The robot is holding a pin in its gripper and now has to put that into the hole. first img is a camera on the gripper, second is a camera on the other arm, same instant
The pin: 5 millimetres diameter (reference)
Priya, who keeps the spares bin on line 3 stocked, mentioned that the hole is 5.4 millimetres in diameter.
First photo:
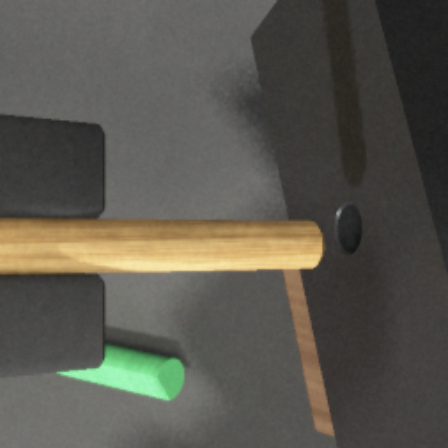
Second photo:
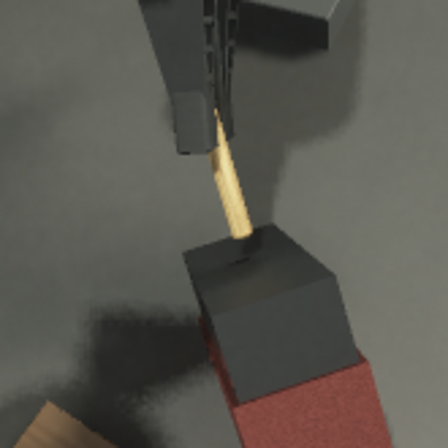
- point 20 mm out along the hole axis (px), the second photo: (215, 183)
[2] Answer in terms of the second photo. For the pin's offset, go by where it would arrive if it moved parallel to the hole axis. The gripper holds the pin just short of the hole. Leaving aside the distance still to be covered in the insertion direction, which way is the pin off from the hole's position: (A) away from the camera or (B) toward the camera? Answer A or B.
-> B
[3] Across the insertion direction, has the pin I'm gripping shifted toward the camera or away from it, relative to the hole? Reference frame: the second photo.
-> It has shifted toward the camera.
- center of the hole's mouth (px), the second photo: (239, 260)
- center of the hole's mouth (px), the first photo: (347, 228)
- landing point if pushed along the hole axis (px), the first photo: (364, 244)
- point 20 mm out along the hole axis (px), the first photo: (177, 226)
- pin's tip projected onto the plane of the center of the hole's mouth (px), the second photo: (250, 260)
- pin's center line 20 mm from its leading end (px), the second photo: (220, 158)
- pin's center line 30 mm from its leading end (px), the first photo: (21, 246)
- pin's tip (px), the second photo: (243, 237)
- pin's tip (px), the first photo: (316, 244)
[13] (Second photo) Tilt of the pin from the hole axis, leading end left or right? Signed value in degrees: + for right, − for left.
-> 0
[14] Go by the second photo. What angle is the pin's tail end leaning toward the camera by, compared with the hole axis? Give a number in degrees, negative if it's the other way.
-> 0
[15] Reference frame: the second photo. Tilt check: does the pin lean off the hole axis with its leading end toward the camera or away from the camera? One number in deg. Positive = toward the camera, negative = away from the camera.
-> 0
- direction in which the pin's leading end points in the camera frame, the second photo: [0.27, 0.92, 0.27]
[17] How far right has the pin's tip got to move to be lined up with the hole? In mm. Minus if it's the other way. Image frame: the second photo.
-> -2.7
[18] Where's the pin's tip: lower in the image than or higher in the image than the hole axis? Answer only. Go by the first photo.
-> lower
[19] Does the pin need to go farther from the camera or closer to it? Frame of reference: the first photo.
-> Farther from the camera, by 3.4 mm.
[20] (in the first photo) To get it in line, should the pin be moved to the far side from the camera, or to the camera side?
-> To the far side from the camera, 3.4 mm.
